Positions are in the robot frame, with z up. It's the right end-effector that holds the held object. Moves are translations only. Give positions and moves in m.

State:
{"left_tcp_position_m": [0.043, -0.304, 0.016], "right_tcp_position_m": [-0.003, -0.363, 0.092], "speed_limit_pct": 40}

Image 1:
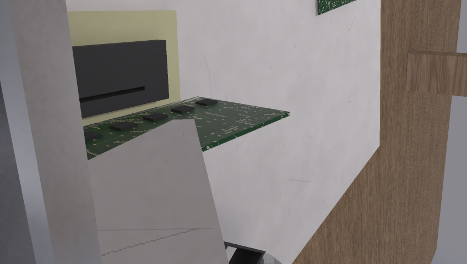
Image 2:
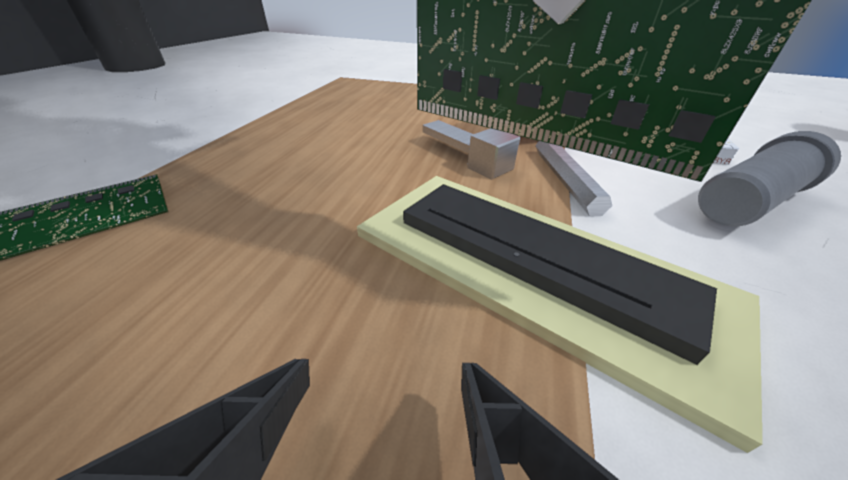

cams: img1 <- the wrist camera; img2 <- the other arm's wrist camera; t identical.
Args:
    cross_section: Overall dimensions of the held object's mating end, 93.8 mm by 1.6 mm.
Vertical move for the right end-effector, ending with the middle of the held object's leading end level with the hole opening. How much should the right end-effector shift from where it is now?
[0.000, 0.000, -0.045]
